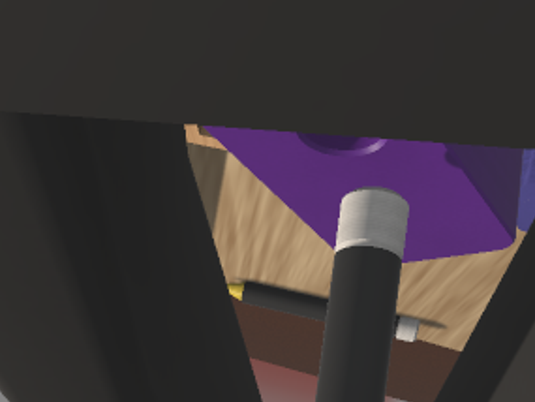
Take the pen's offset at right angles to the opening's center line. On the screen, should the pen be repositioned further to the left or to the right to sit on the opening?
It should be repositioned further to the left.
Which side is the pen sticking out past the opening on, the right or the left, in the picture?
right
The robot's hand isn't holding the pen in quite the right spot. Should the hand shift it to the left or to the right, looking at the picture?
It should shift it to the left.
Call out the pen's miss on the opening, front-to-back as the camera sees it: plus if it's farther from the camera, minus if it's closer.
+5.7 mm
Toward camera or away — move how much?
5.7 mm toward the camera.
